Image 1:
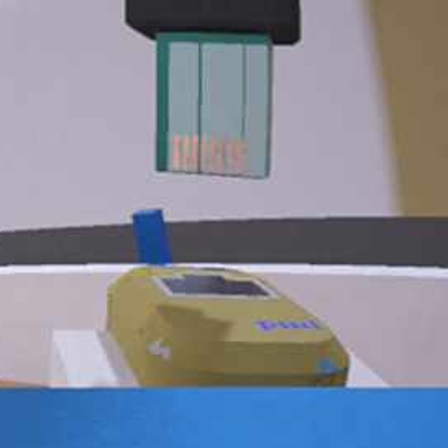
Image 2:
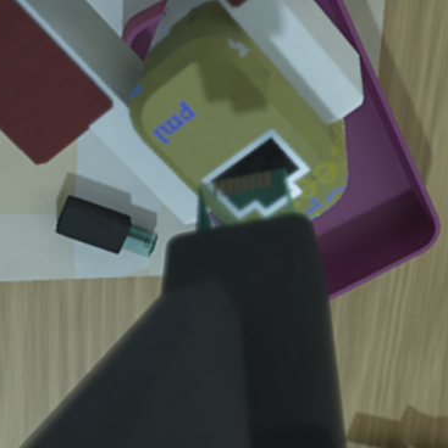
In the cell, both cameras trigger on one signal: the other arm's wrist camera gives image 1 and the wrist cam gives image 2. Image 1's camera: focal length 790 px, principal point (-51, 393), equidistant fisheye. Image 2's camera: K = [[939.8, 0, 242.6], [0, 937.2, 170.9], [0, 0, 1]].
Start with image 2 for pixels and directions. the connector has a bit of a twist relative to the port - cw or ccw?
cw
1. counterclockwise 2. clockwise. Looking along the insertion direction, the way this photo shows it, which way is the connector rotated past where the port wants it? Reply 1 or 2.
2
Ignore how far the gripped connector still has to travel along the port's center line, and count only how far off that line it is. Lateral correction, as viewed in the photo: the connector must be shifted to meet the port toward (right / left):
Right
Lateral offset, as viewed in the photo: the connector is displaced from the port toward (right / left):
Left
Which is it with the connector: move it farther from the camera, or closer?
Move it farther from the camera, 4 mm.
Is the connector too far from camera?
No
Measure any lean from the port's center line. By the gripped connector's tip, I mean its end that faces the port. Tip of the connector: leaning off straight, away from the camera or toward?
Toward
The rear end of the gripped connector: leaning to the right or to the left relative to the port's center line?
Right
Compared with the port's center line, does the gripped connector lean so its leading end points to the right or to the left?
Left
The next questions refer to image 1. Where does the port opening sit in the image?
(214, 287)
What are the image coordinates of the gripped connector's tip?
(213, 174)
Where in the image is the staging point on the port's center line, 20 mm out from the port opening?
(227, 113)
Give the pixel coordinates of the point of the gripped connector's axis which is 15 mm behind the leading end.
(216, 35)
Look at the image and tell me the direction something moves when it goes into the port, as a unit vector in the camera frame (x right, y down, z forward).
[0.00, 0.92, 0.39]
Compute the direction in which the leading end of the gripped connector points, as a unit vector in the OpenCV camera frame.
[0.01, 0.95, 0.31]
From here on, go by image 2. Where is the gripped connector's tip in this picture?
(247, 195)
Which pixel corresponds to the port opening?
(255, 174)
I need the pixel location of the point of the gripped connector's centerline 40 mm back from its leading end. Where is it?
(248, 423)
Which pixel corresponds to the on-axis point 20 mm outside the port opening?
(248, 249)
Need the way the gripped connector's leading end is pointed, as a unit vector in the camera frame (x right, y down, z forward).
[0.00, -0.54, 0.84]
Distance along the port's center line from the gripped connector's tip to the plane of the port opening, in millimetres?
13 mm
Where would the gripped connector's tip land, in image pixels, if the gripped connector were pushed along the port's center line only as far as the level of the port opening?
(251, 149)
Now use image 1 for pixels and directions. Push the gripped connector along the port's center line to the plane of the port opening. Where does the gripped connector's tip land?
(204, 295)
